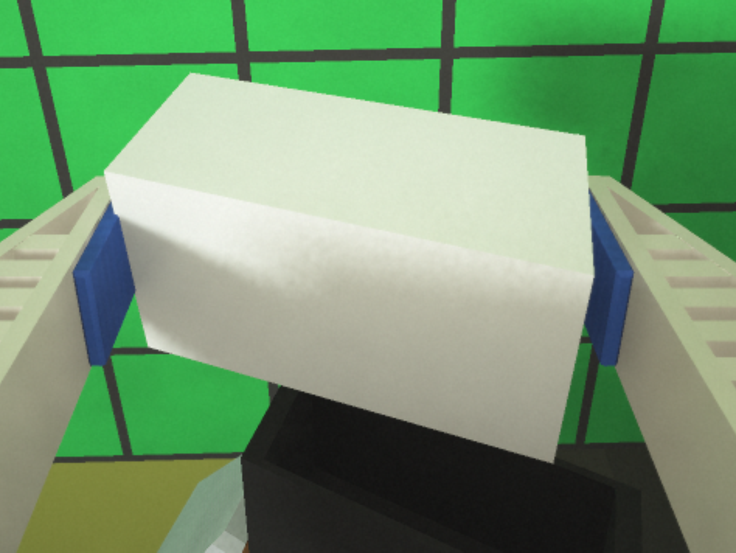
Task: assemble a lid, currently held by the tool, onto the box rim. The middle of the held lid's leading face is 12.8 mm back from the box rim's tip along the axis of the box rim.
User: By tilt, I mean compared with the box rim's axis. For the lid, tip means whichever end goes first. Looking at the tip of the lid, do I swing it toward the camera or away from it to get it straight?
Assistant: Toward

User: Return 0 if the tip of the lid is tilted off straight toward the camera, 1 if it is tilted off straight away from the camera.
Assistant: 1

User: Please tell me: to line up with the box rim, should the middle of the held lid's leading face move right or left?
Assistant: Right

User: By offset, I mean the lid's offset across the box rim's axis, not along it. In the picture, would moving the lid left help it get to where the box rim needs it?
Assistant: No

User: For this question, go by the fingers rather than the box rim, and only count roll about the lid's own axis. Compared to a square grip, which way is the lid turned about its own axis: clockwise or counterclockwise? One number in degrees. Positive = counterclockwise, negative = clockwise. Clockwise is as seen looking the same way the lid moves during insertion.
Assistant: -16

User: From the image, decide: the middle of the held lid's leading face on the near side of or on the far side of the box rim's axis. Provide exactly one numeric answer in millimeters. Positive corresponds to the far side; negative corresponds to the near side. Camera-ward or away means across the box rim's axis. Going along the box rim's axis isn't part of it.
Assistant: 10.8

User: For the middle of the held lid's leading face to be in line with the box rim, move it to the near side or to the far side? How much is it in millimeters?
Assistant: 10.8 mm to the near side

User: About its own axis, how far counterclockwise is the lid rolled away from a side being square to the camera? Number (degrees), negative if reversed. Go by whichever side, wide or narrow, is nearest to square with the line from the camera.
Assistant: -17

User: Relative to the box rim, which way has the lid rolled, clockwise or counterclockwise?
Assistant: Counterclockwise
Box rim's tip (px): (436, 473)
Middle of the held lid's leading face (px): (355, 329)
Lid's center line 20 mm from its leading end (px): (352, 231)
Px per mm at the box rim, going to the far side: 7.9
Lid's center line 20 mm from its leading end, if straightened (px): (354, 218)
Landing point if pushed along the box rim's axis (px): (355, 391)
